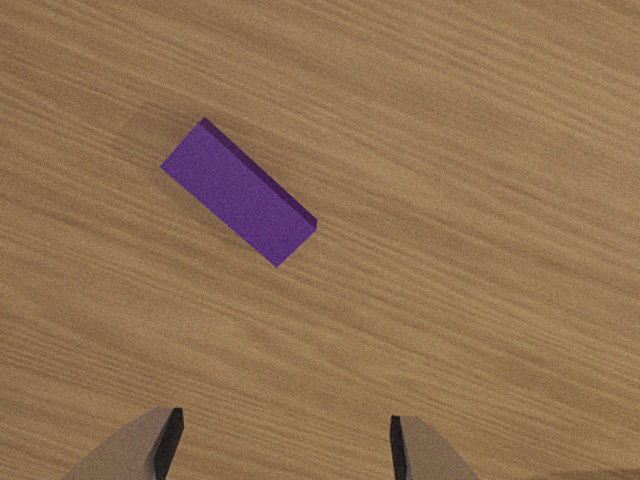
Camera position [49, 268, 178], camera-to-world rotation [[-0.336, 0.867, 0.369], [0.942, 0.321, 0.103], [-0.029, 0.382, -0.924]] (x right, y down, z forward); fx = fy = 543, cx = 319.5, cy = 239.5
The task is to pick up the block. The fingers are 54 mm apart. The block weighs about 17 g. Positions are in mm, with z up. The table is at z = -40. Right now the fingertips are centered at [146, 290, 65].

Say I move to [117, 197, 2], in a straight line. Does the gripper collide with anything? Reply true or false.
false
